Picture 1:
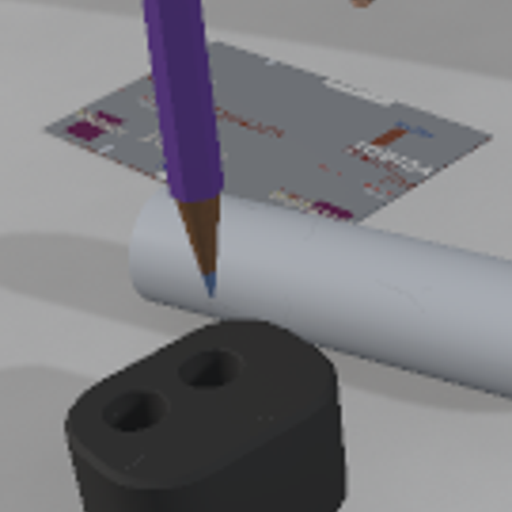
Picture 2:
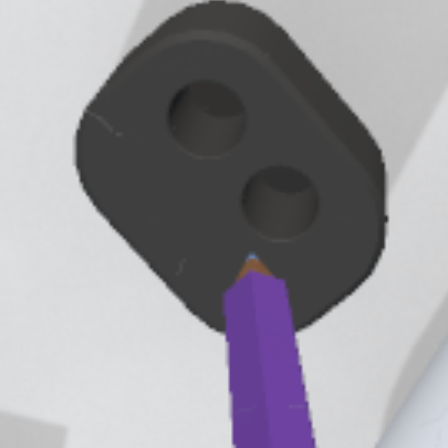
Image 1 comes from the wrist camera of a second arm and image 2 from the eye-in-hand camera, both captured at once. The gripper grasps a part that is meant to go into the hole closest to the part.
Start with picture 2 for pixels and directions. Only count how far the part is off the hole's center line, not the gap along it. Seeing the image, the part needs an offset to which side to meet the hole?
The right
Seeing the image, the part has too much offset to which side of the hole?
The left
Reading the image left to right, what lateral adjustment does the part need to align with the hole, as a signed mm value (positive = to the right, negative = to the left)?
+1.9 mm
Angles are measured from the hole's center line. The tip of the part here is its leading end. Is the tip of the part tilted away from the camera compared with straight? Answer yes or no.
yes
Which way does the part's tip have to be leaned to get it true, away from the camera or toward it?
Toward
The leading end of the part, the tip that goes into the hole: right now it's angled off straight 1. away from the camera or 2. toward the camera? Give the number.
1
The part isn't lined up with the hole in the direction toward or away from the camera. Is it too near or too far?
Too far
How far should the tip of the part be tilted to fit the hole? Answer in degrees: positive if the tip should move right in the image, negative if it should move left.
+6°
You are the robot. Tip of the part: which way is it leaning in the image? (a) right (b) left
b
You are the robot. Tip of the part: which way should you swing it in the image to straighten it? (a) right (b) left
a
